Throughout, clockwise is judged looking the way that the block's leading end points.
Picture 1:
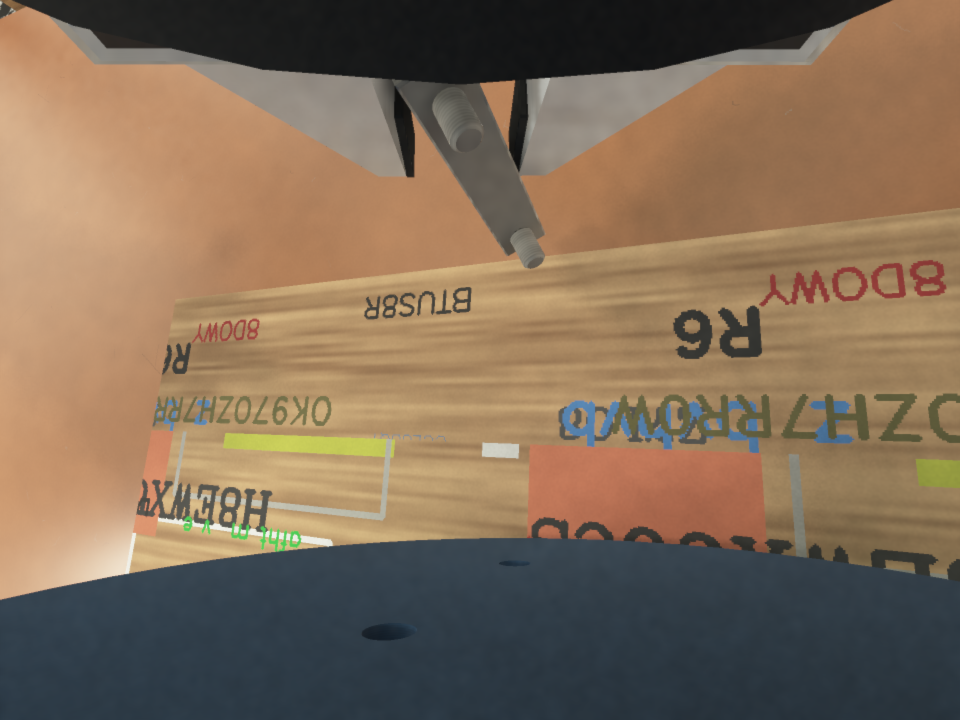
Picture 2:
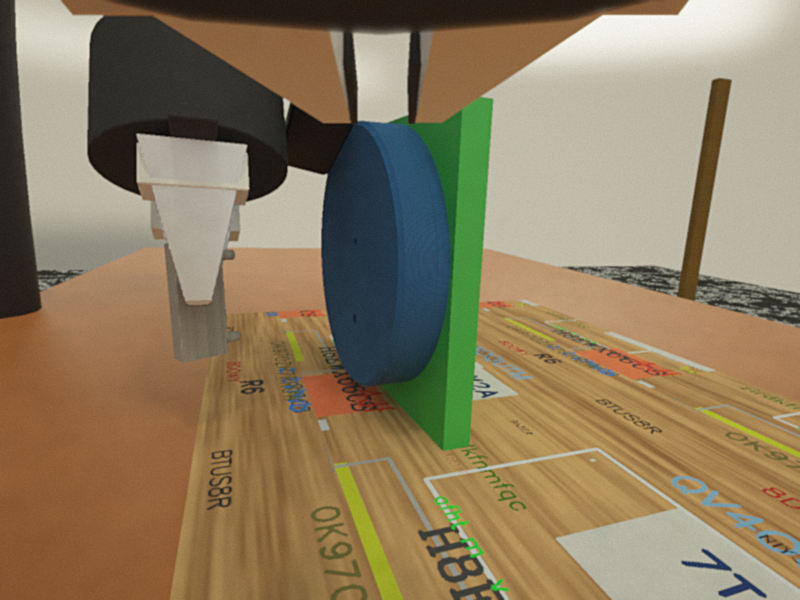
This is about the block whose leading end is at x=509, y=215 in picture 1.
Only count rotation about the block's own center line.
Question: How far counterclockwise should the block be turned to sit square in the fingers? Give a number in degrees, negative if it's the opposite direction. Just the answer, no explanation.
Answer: 22
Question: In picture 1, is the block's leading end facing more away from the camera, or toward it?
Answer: toward
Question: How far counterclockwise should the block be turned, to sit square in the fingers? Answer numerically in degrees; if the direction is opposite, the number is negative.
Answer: 22
